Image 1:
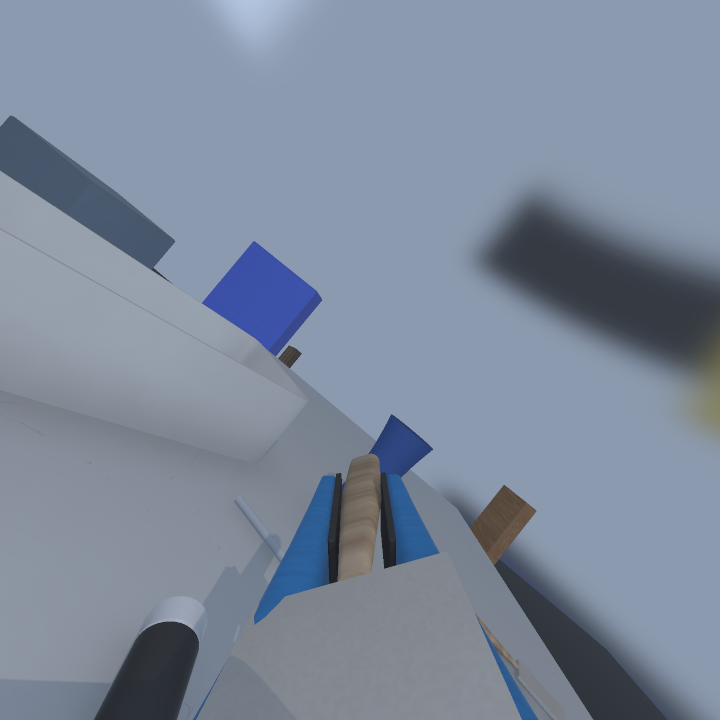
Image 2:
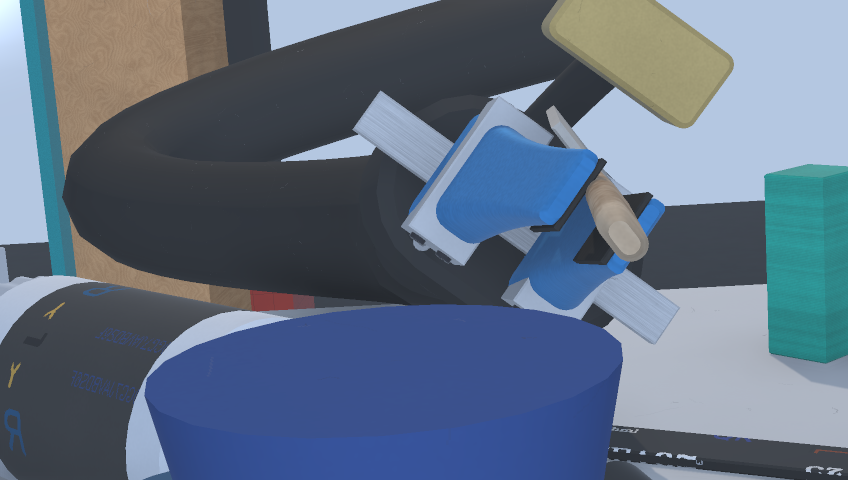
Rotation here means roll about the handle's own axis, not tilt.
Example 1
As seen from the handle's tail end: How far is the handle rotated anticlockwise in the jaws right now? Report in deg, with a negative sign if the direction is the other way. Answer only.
+15
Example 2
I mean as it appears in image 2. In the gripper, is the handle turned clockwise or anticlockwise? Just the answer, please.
Clockwise
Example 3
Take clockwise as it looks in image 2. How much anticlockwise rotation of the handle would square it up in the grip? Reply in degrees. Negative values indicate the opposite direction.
+15
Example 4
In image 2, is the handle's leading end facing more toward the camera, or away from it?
Toward
